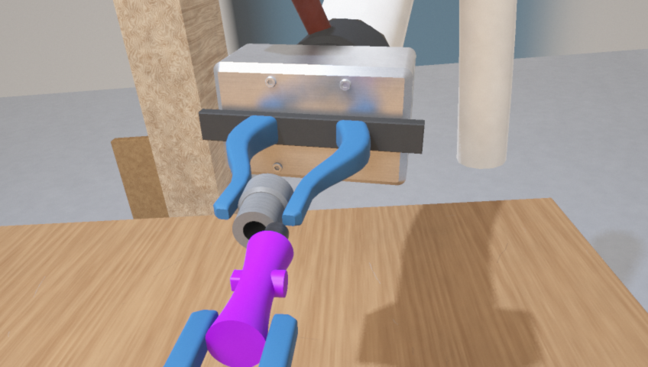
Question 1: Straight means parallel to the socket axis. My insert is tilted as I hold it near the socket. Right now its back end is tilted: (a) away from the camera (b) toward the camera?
b
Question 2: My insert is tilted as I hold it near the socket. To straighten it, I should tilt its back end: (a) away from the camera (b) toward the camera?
a
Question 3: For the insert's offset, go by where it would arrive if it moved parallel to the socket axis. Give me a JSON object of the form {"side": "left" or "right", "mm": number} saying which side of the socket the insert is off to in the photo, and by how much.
{"side": "right", "mm": 6.5}
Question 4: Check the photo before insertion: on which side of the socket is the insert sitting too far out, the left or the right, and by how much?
The right, 6.5 mm
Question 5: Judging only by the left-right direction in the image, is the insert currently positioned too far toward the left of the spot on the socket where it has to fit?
No
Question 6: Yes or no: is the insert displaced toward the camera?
Yes
